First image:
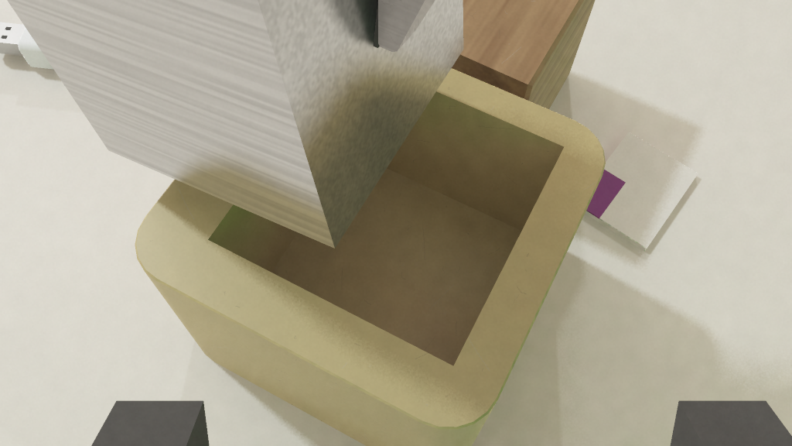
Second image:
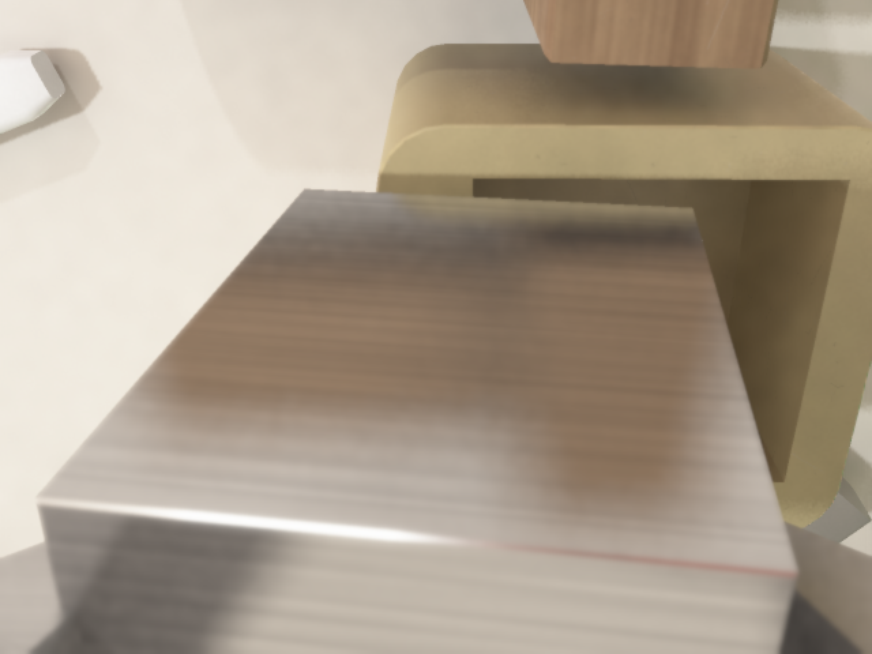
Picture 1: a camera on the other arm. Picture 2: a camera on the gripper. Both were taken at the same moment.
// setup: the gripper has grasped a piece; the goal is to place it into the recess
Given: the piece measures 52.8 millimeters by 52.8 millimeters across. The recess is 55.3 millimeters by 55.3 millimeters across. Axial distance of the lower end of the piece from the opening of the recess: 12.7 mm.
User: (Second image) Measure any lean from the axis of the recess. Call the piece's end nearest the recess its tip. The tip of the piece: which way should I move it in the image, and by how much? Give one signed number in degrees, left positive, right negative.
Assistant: 7°

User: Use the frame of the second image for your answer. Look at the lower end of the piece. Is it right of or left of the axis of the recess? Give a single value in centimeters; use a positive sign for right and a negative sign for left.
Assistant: -2.38

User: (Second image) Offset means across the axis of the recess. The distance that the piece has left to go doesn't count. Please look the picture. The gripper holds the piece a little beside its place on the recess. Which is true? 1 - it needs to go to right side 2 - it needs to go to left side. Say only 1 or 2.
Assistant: 1

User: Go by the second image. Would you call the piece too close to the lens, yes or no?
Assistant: Yes

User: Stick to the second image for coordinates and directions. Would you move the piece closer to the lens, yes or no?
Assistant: No

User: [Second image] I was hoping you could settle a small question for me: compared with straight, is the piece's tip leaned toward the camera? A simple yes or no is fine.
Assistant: No

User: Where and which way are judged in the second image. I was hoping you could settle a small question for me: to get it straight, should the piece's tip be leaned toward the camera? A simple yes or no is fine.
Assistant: Yes

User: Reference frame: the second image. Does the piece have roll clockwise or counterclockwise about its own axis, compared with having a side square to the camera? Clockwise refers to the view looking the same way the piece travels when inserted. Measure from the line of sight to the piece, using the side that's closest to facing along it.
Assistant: counterclockwise

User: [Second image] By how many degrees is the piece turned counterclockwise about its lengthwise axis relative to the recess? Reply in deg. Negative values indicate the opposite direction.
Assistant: 0
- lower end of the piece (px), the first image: (290, 99)
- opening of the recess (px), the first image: (392, 191)
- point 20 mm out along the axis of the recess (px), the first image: (393, 138)
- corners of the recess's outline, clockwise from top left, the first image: (343, 51), (564, 146), (453, 365), (207, 239)
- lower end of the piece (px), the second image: (488, 368)
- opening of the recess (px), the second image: (641, 343)
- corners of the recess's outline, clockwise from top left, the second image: (473, 178), (850, 180), (784, 482), (467, 479)
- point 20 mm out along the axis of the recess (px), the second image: (666, 411)
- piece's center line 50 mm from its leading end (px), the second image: (440, 602)
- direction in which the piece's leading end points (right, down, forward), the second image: [0.15, -0.44, 0.89]
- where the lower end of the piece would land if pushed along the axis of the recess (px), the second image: (485, 327)
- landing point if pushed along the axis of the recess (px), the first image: (296, 134)

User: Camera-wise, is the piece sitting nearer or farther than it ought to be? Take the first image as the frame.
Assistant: farther

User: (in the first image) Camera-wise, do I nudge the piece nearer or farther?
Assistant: nearer
